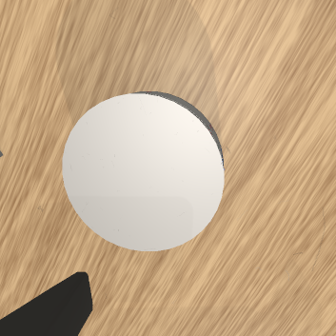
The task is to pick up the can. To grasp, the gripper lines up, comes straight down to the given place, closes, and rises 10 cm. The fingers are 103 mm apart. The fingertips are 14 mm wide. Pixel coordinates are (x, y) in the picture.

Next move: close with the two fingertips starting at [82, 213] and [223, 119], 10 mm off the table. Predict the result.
It's held firmly, and lifts cleanly.
